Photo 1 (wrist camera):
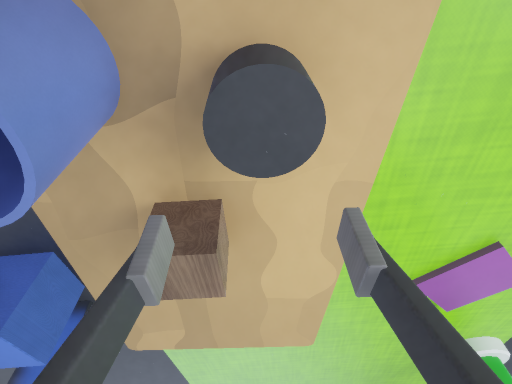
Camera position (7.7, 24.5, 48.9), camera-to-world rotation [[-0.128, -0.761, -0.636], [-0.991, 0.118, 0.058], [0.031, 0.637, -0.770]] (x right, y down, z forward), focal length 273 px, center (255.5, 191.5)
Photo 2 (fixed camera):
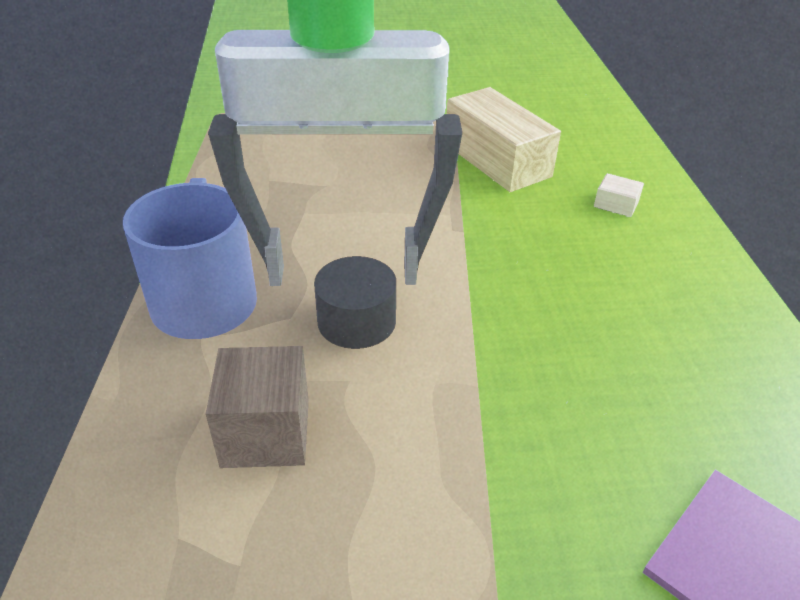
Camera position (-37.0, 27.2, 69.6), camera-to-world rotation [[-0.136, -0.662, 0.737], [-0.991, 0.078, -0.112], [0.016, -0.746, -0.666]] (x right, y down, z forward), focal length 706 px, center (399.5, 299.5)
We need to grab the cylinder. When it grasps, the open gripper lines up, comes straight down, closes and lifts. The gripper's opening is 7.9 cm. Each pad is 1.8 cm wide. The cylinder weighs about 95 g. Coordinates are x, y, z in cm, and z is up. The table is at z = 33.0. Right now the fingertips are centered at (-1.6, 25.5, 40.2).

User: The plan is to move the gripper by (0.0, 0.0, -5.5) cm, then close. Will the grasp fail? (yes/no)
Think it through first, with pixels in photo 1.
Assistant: Open fingertips: (189, 164) and (316, 159)
Their height above the table: 1.7 cm
Way in: clear.
The fingers overlap it by 2.2 cm from their tips.
They only catch its edge, so the first finger pushes it aside.
Answer: yes
